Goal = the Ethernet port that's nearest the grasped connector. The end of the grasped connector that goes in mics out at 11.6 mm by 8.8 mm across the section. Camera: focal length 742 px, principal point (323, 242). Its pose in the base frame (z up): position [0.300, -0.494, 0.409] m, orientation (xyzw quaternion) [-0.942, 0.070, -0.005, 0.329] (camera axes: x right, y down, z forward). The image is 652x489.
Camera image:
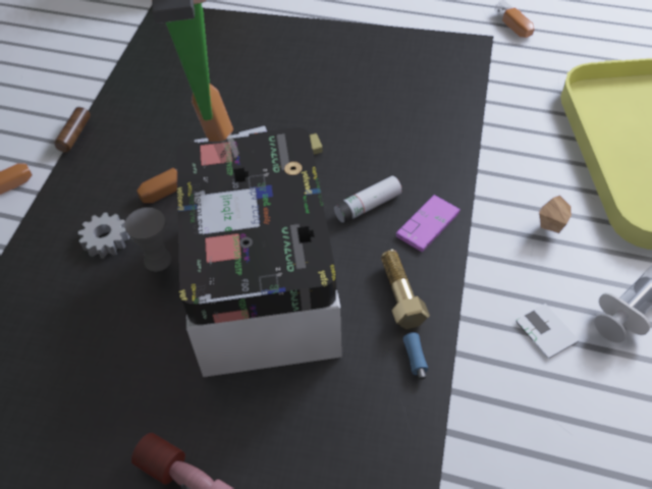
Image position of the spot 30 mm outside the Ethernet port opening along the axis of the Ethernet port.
(232, 139)

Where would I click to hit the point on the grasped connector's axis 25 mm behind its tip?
(214, 120)

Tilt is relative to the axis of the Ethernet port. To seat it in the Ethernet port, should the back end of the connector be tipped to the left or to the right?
right

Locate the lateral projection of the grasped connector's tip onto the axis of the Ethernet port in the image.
(235, 155)

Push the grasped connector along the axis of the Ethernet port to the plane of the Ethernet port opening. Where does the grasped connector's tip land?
(233, 175)

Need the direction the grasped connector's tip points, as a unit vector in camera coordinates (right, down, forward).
[0.26, 0.75, 0.60]

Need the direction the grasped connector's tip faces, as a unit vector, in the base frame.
[0.19, -0.25, -0.95]

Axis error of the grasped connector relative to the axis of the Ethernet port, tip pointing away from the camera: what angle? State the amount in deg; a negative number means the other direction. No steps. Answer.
-15.3

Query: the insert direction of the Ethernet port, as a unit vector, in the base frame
[0.00, 0.00, -1.00]

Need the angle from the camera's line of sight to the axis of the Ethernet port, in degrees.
44.3°

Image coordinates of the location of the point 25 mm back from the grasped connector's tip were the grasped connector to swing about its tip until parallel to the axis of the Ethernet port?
(223, 125)

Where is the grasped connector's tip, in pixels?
(229, 156)

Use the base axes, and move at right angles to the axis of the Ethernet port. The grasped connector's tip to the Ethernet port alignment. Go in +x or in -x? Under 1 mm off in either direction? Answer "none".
+x

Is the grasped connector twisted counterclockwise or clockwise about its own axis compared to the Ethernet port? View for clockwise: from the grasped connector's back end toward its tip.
Clockwise

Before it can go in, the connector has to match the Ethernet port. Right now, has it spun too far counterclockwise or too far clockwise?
clockwise

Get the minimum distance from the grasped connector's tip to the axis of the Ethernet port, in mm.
3.8 mm
